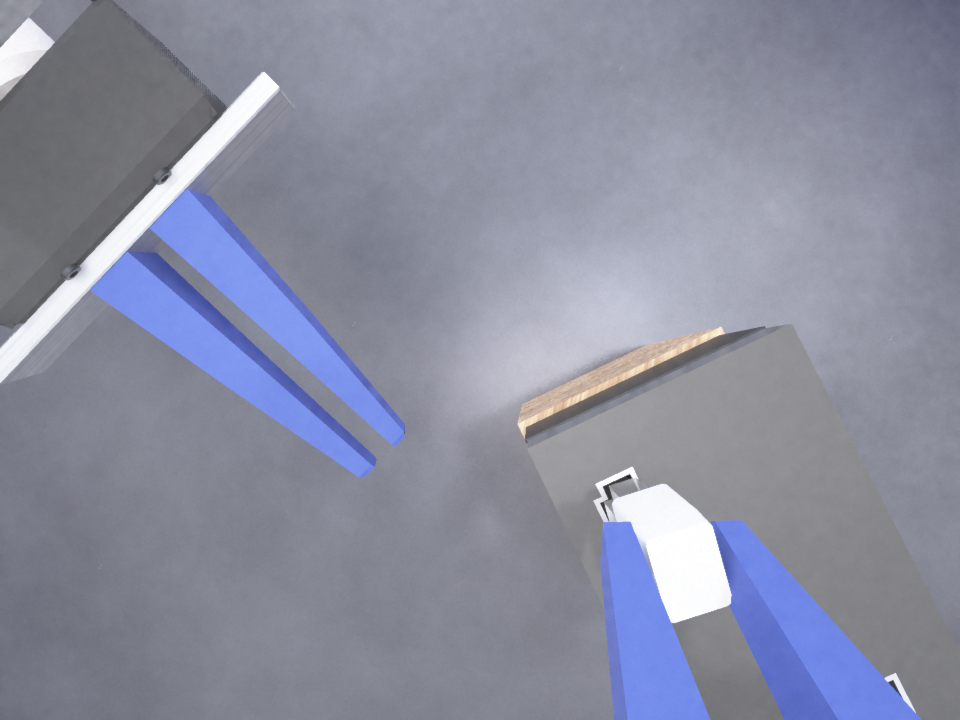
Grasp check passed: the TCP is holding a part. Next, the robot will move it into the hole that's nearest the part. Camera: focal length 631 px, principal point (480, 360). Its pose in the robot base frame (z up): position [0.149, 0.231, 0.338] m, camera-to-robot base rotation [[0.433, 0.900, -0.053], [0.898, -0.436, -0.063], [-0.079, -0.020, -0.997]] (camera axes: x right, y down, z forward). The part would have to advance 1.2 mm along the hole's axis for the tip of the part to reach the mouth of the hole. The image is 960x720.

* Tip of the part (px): (628, 504)
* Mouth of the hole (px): (627, 503)
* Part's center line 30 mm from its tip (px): (673, 555)
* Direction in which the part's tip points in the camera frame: [-0.04, -0.08, 1.00]
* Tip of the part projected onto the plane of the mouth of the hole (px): (628, 503)
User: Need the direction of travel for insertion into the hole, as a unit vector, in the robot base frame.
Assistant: [0.00, 0.00, -1.00]
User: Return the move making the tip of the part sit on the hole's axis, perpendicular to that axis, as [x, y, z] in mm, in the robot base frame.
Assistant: [0.0, -0.1, 0.0]
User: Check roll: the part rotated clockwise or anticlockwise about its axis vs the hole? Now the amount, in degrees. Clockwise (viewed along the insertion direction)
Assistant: Clockwise, 9 degrees
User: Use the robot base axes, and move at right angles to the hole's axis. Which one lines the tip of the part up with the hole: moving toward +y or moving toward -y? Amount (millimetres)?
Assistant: -y, 0.1 mm
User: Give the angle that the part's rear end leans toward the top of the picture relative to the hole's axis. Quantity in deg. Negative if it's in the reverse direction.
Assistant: -6
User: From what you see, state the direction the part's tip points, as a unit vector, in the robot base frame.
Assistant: [-0.15, -0.06, -0.99]
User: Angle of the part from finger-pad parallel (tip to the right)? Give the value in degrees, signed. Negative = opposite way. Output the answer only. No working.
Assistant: -2
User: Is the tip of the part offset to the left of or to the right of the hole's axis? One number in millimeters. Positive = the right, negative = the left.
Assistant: 0.1
